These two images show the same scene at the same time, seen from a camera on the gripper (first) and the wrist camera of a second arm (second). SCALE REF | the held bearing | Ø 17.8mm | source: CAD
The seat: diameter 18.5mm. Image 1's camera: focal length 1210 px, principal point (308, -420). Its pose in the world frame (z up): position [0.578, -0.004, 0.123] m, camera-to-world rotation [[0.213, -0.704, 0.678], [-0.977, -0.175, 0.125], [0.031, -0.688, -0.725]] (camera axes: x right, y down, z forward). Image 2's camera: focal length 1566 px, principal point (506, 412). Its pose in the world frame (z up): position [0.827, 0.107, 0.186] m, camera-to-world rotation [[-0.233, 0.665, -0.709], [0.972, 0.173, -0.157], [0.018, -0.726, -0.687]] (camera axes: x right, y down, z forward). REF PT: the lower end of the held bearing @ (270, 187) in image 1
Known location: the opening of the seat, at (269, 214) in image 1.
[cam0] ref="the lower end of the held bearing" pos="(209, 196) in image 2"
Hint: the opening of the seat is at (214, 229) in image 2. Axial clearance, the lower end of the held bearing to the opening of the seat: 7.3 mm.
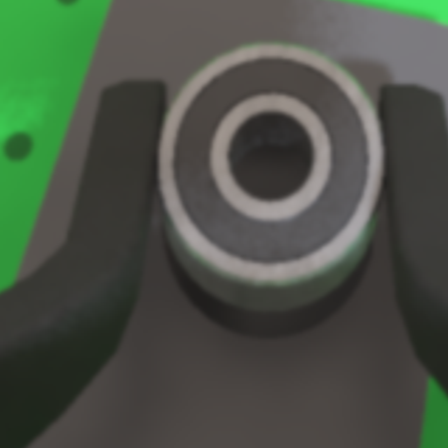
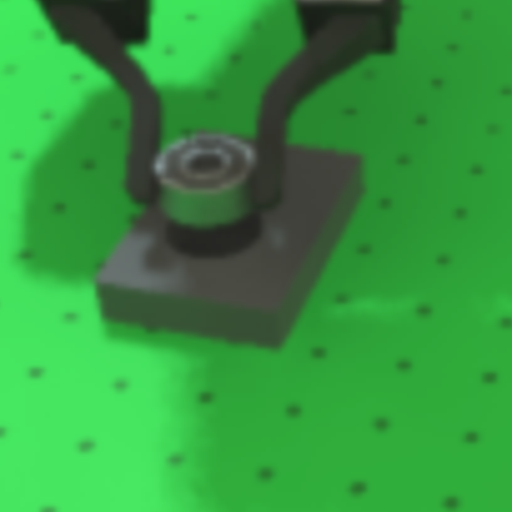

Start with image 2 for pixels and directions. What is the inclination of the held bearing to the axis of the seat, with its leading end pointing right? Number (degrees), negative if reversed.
0
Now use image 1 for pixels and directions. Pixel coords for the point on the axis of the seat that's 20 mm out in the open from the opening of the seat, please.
(271, 131)
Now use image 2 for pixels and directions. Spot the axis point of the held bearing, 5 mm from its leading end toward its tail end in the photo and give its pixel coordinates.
(206, 174)
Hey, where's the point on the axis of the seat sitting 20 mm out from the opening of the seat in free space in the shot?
(201, 139)
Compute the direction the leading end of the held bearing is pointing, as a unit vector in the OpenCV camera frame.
[-0.02, 0.73, 0.69]
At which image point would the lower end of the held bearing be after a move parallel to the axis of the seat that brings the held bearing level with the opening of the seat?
(214, 229)
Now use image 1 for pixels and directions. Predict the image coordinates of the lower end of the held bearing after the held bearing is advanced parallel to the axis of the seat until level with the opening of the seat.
(269, 214)
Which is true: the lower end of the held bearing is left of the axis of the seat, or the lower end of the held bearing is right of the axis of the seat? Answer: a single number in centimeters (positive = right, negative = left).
0.00
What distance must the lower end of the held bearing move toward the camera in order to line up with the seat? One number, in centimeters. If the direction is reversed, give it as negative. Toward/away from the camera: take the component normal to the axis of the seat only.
0.00
